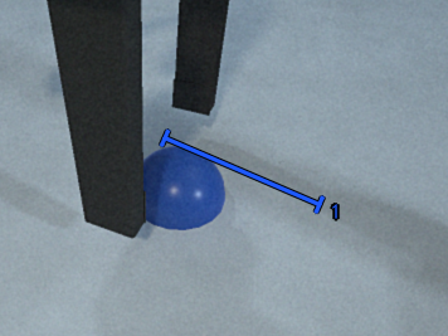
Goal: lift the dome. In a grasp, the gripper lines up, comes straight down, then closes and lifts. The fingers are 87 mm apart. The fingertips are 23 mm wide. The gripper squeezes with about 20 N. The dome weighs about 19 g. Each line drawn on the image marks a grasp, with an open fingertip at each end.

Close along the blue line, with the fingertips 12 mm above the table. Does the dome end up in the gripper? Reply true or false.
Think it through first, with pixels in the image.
Open fingertips: (164, 138) and (319, 204)
Way in: clear.
The fingers overlap it by 10 mm from their tips.
They only catch its edge, so the first finger pushes it aside.
Answer: false
